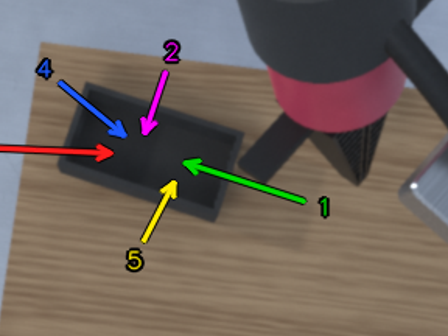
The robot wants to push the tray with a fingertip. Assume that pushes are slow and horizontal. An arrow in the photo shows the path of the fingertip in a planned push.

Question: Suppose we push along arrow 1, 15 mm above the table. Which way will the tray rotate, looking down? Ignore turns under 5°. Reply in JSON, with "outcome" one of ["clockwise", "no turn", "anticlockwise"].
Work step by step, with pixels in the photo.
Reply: The push goes from [303, 201] to [185, 162].
In the photo, it goes mostly left.
The center of mass is at [150, 154].
The push's line passes through the center of mass.
Pushing left, through the center of mass, slides it with almost no turn.
Answer: {"outcome": "no turn"}
